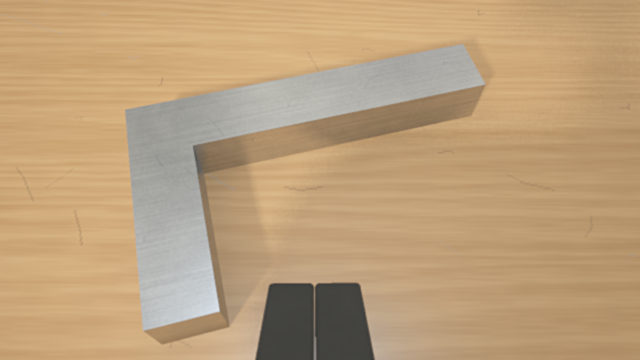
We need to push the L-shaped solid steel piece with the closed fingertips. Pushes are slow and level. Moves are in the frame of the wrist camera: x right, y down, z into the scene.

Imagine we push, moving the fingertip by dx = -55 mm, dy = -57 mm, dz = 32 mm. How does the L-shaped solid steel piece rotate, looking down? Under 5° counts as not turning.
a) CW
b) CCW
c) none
a

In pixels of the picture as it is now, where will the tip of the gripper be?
[165, 117]
